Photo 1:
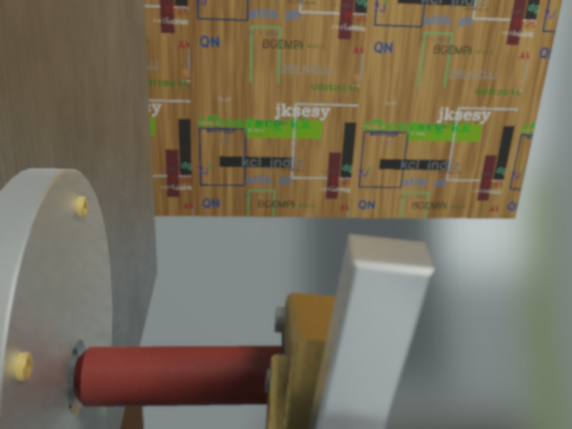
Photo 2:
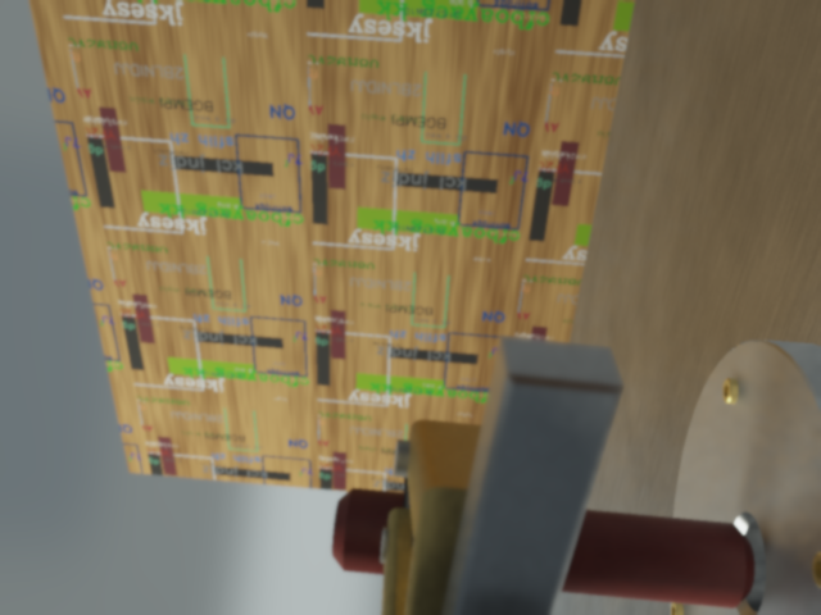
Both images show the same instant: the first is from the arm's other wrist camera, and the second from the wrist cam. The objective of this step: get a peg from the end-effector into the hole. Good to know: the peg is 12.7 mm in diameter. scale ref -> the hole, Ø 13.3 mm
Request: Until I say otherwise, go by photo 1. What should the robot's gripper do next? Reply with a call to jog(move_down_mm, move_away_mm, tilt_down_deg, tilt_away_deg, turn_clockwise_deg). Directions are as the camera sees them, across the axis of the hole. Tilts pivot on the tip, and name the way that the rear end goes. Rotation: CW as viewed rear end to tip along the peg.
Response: jog(0.2, 0.1, 0, 0, 0)
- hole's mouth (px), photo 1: [77, 377]
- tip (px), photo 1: [78, 376]
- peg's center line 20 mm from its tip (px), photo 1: [172, 375]
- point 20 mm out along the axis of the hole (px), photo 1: [171, 376]
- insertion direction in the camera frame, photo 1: [-1.00, -0.01, -0.09]
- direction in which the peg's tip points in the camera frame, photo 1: [-1.00, -0.02, -0.09]
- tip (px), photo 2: [744, 566]
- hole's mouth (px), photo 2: [746, 565]
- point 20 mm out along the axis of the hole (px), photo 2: [615, 553]
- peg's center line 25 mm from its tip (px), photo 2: [581, 550]
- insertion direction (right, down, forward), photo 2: [1.00, 0.08, -0.03]
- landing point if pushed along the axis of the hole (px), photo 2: [745, 566]
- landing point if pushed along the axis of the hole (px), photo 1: [77, 376]
